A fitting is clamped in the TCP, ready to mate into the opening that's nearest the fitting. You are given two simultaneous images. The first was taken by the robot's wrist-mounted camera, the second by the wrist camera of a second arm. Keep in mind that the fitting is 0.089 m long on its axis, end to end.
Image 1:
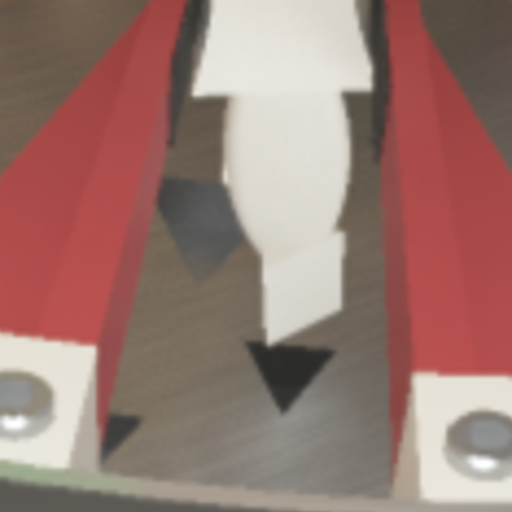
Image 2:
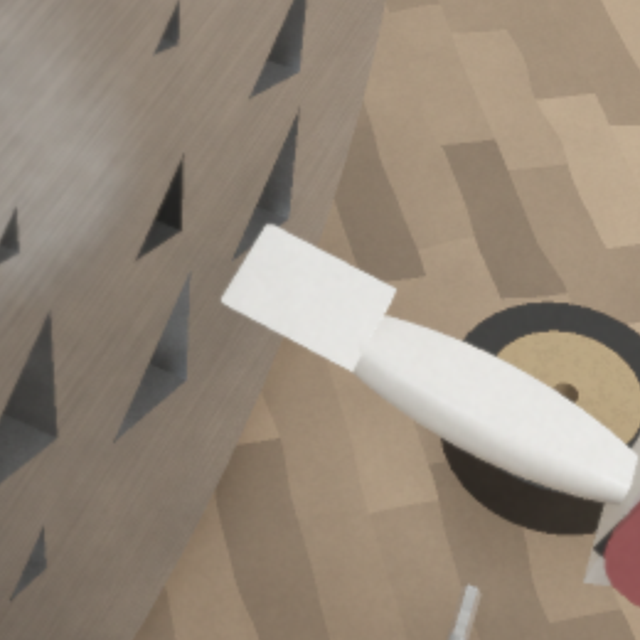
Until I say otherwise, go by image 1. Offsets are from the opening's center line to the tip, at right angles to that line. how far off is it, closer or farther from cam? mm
farther, 4.2 mm

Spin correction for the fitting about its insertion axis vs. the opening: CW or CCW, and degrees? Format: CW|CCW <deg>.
CCW 23

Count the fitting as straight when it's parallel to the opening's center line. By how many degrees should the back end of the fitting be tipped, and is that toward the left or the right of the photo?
5°, toward the right.

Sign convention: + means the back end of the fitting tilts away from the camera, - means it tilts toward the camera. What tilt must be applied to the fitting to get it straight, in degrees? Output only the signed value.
-8

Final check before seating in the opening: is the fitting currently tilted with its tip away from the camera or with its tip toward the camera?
It is tilted with its tip 8° toward the camera.
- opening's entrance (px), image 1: (287, 368)
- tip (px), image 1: (291, 312)
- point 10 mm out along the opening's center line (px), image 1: (291, 340)
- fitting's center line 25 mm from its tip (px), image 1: (288, 205)
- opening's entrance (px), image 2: (167, 215)
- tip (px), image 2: (239, 275)
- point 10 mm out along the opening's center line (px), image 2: (235, 243)
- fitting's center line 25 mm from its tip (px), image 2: (412, 366)
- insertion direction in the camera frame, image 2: [-0.89, -0.35, 0.28]
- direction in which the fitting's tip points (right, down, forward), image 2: [-0.88, -0.45, 0.15]
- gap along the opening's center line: 11.6 mm
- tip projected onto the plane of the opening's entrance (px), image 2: (160, 243)
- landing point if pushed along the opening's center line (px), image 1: (286, 345)
